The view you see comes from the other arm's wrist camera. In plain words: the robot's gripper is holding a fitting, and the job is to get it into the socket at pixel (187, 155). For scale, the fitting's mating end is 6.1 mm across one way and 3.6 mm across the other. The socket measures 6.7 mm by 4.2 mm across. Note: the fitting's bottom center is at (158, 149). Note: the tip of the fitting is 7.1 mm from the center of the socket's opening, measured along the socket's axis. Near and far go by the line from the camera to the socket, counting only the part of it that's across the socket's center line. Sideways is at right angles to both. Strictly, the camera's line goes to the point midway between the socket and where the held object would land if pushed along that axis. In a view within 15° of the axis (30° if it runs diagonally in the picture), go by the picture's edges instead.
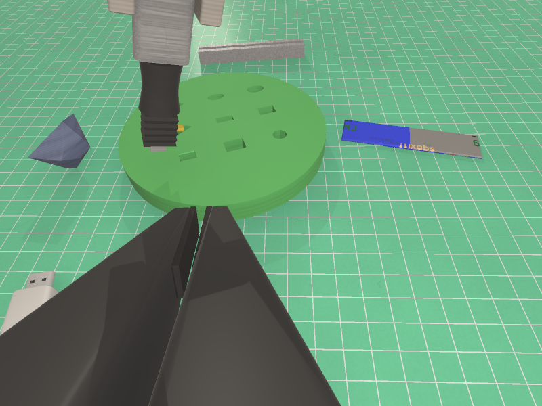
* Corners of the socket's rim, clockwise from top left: (178, 154), (194, 150), (196, 157), (180, 160)
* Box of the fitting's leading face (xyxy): [149, 146, 166, 151]
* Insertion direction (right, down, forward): [0.03, 0.64, 0.77]
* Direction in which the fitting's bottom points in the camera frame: [-0.26, 0.68, 0.69]
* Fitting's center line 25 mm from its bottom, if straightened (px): (137, 95)
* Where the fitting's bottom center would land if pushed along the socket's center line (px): (162, 161)
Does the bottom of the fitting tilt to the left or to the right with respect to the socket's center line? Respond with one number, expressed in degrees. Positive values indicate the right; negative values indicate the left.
-17
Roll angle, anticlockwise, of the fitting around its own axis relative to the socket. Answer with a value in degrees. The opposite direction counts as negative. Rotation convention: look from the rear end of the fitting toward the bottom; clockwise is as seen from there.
1
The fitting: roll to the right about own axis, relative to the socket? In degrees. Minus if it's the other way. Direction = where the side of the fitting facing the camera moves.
1
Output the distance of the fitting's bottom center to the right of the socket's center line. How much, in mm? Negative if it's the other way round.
-10.4
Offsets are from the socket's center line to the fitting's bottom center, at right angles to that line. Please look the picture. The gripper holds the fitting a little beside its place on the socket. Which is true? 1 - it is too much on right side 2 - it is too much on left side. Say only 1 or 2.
2
